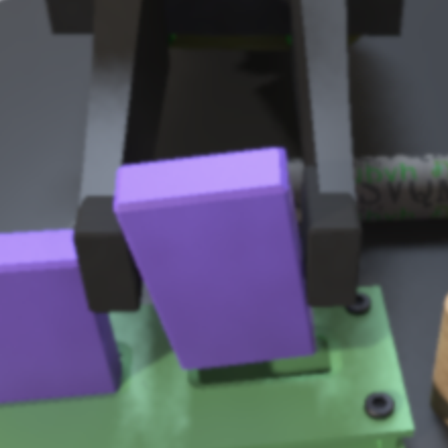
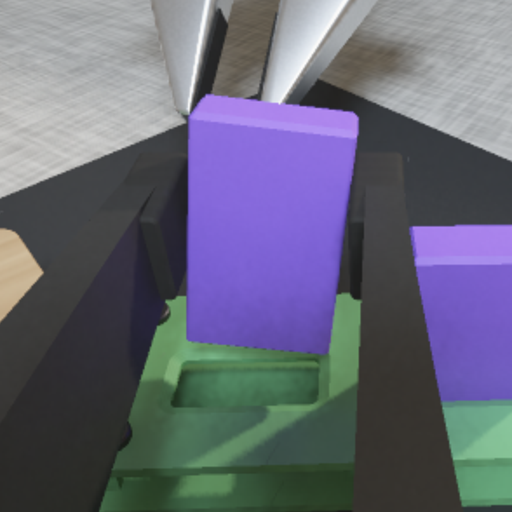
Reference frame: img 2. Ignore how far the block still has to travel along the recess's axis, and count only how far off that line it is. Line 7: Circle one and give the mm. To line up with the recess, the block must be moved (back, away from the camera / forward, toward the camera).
Forward, toward the camera, 2.9 mm
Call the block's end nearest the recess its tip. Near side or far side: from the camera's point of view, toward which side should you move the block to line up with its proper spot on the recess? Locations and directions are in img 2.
Near side
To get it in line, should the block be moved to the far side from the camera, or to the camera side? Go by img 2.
To the camera side, 2.9 mm.
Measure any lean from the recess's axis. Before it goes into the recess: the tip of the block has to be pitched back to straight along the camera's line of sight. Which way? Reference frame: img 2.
Away from the lens
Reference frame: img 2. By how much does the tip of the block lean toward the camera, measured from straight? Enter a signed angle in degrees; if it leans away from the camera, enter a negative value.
5°
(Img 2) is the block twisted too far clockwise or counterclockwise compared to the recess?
clockwise
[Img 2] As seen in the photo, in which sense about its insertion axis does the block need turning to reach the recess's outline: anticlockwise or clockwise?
anticlockwise
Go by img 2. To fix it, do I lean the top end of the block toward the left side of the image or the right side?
Left side
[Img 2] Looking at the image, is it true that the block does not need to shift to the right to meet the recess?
Yes
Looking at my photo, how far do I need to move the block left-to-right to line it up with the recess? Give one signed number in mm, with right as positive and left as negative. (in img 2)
-3.4 mm
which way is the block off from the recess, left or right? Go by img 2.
right
